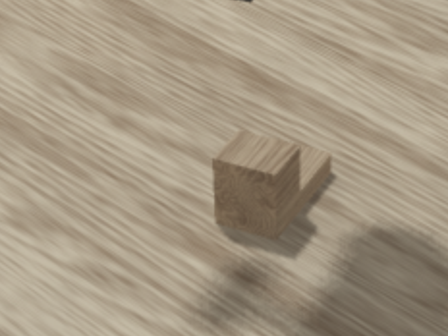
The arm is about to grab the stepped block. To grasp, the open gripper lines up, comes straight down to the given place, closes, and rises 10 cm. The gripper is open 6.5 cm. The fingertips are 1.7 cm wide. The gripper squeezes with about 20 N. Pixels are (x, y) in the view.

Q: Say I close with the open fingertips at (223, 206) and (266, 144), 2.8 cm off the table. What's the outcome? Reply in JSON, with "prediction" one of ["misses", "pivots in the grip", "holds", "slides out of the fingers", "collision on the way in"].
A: {"prediction": "holds"}
